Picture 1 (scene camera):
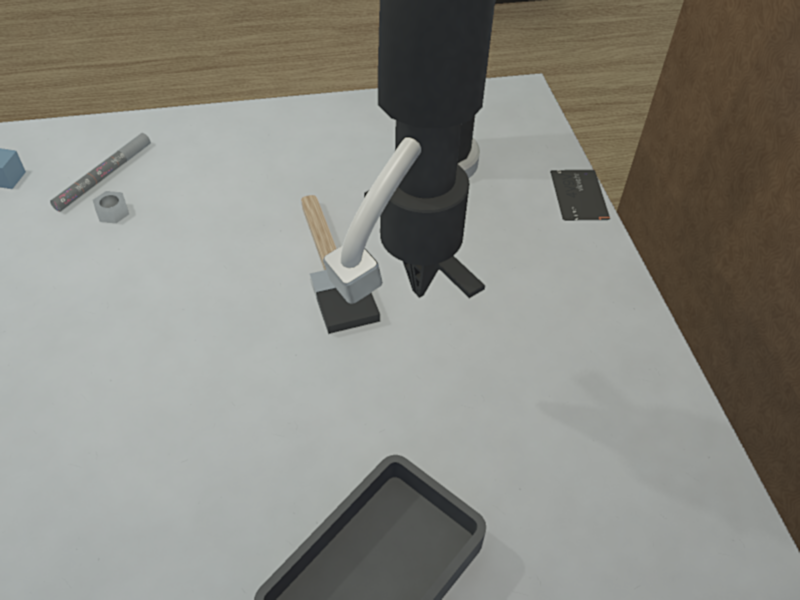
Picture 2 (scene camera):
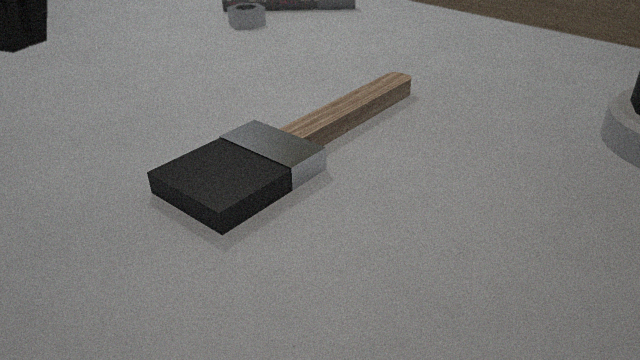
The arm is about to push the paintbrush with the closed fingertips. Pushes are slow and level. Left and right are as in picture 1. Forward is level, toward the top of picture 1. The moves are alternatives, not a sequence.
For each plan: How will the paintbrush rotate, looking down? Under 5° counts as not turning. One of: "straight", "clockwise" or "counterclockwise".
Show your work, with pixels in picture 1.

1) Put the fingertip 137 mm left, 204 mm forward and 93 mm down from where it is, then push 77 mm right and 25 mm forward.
Center of mass: (335, 272)
Path: (287, 207) to (358, 193)
Looking along the push, its line passes 107 mm left of the center of mass.
Pushing on the left turns it clockwise.
Answer: clockwise

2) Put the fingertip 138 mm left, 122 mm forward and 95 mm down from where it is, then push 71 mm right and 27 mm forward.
Center of mass: (335, 272)
Path: (278, 262) to (349, 245)
Looking along the push, its line passes 31 mm left of the center of mass.
Pushing on the left turns it clockwise.
Answer: clockwise

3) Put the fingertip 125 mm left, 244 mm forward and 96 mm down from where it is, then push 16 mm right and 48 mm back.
Center of mass: (335, 272)
Path: (301, 185) to (312, 215)
Looking along the push, its line passes 1 mm right of the center of mass.
That leaves almost no lever to turn it.
Answer: straight
